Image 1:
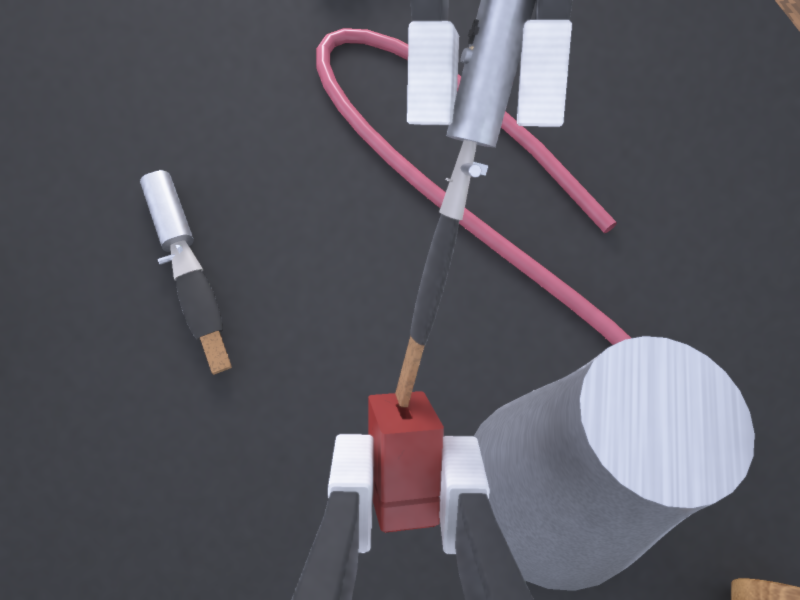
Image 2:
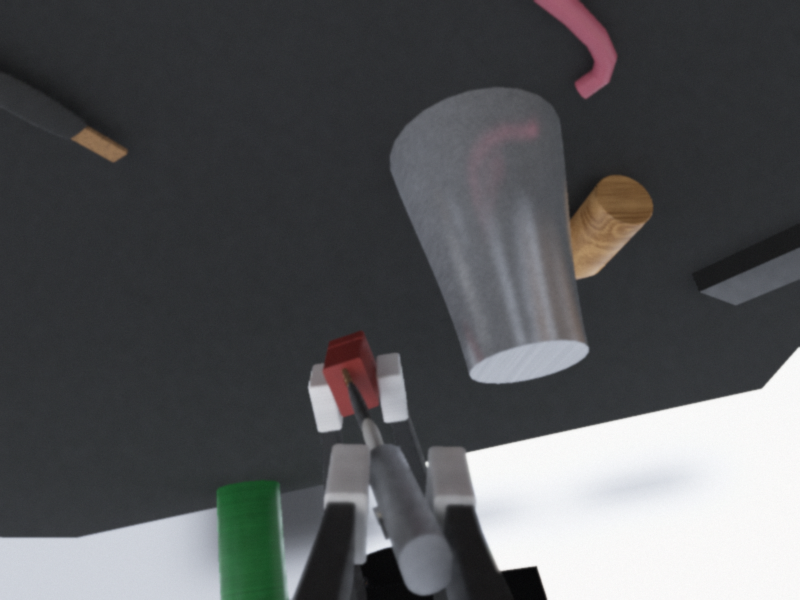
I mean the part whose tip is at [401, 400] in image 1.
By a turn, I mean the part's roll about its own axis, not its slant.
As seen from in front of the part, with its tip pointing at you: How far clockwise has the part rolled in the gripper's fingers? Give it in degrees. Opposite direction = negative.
19

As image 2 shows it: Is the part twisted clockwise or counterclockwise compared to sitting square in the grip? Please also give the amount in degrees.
Counterclockwise, 19 deg

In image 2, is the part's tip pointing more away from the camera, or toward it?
Away
